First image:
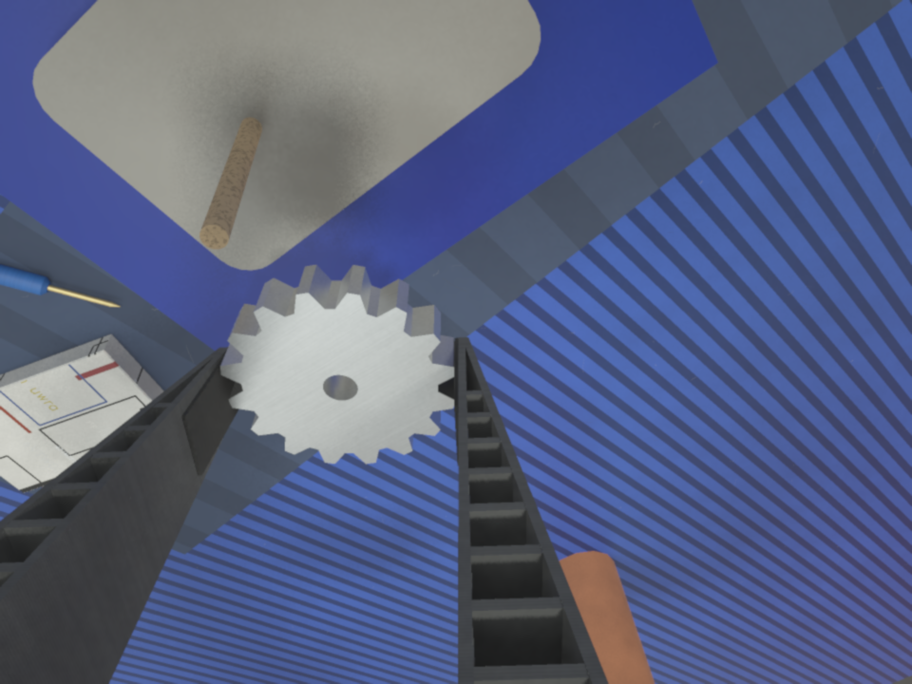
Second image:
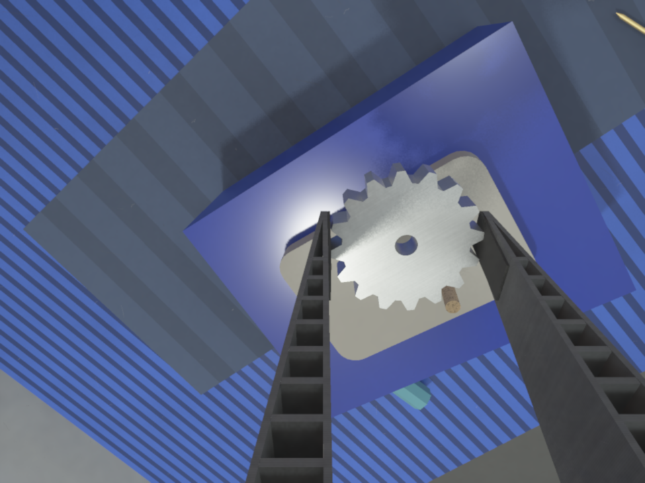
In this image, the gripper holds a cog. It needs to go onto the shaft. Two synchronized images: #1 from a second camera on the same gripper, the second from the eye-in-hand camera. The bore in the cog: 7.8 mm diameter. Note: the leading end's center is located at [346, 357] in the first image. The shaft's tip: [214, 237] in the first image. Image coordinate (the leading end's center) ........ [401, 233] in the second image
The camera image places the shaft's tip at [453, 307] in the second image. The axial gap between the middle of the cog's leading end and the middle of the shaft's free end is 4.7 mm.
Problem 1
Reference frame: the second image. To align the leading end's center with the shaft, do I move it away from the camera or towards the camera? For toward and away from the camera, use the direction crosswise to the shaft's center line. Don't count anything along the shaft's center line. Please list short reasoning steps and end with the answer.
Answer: The second image: leading end at [401, 233], shaft at [453, 307]
The first image: leading end at [346, 357], shaft at [214, 237]
Let g be the gap along the axis, d the offset away from the second image's camera, and s the offset to the right in the second image
s ≈ -12.3 mm
In the second image it looks -29.6 mm out along the axis: 0.54 g + 0.84 d + 0.05 s = -29.6
In the first image it looks 16.5 mm out along the axis: 0.53 g - 0.58 d + 0.62 s = 16.5
Solving: g = 4.6 mm, d = -37.4 mm
=> away

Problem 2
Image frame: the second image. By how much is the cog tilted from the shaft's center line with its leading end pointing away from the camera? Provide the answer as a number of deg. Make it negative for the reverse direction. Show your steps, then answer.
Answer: If it were straight, the cog would be seen about 23° from end-on
It's seen about 25° from end-on
Its rear end leans 25 - 23 = 2° away from the camera, so its leading end points towards the camera
=> -2

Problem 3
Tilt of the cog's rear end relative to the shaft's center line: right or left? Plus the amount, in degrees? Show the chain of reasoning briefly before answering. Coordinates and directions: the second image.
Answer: Leading end at [401, 233]
10 mm back along its center line: [406, 244]
If it were straight, that would be at [403, 244]
The difference has a component of 2.9 px right
At about 2.98 px/mm, that's 2.9 / 2.98 = 1.0 mm
Its rear end leans asin(1.0 / 10) = 6° that way, so its leading end points left
=> right, 6 degrees

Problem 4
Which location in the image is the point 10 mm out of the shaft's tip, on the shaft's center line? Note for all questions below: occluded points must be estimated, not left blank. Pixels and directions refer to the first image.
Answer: [205, 263]

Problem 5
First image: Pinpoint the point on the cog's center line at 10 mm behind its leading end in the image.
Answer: [340, 386]

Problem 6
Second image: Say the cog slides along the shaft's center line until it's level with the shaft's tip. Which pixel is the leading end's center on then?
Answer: [400, 228]

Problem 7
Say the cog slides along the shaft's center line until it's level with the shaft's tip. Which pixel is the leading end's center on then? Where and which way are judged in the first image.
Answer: [346, 345]
